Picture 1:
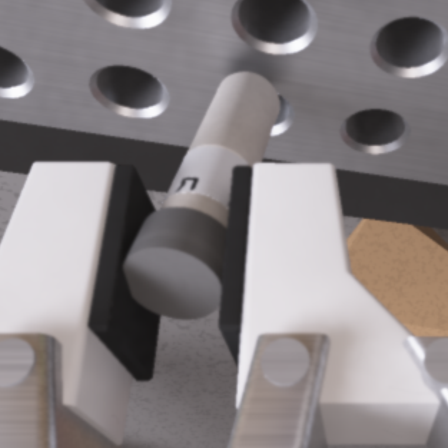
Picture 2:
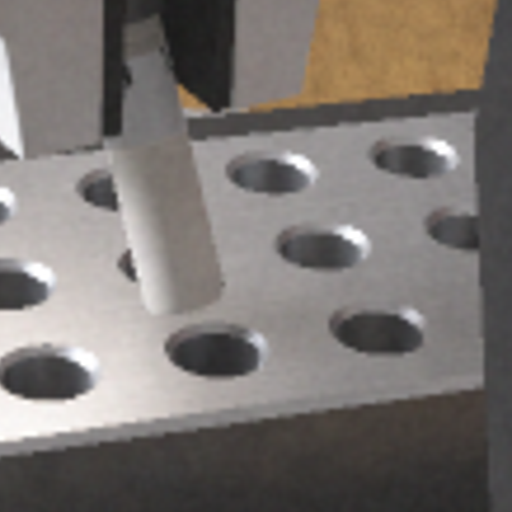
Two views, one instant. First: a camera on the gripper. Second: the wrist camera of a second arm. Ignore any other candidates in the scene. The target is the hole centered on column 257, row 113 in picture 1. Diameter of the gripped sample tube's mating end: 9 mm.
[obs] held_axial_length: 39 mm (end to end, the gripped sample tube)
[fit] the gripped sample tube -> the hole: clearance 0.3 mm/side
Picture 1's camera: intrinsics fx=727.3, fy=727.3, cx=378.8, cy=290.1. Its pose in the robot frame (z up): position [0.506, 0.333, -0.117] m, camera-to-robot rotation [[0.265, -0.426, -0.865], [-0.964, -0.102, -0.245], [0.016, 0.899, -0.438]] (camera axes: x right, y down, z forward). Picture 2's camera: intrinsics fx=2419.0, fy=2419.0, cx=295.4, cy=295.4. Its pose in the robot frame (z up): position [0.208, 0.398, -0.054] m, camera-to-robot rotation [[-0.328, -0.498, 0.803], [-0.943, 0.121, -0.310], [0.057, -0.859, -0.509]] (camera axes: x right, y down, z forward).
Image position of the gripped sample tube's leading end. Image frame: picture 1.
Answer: (250, 97)
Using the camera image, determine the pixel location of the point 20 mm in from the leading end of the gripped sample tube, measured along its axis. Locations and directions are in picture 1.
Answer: (215, 180)
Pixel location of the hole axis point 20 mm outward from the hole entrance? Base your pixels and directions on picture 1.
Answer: (249, 225)
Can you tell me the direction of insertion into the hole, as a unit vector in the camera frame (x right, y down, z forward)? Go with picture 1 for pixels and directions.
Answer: [-0.02, -0.90, 0.44]
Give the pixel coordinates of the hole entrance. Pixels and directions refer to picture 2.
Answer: (217, 349)
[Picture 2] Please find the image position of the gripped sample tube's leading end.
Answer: (186, 301)
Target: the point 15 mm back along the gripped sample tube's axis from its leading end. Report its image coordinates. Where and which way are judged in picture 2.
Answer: (154, 170)
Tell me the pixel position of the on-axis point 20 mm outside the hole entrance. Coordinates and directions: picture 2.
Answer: (225, 184)
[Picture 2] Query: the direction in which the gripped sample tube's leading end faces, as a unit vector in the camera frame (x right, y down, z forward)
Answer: [0.22, 0.93, 0.31]
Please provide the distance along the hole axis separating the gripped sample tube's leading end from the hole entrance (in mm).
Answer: 2.6
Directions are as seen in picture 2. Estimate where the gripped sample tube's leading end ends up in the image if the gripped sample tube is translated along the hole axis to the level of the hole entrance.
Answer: (185, 321)
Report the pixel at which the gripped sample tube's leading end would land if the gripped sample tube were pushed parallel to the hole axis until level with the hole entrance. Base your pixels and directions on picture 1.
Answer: (251, 83)
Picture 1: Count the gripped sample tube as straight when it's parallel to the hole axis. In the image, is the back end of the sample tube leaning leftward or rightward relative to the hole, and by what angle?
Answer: Leftward, 9.7°
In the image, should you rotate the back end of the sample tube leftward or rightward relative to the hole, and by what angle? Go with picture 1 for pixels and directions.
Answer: Rightward, 9.7°
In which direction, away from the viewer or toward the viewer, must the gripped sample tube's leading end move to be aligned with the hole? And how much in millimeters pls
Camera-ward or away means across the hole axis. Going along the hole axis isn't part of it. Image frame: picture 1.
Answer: 6.4 mm away
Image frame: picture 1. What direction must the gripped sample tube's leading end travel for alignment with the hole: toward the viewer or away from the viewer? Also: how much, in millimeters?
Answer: 6.4 mm away
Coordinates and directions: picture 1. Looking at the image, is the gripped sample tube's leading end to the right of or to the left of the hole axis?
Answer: Left
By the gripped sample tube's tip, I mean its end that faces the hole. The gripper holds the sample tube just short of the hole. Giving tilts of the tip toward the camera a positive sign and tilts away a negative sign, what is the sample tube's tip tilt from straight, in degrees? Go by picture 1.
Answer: -17.5°
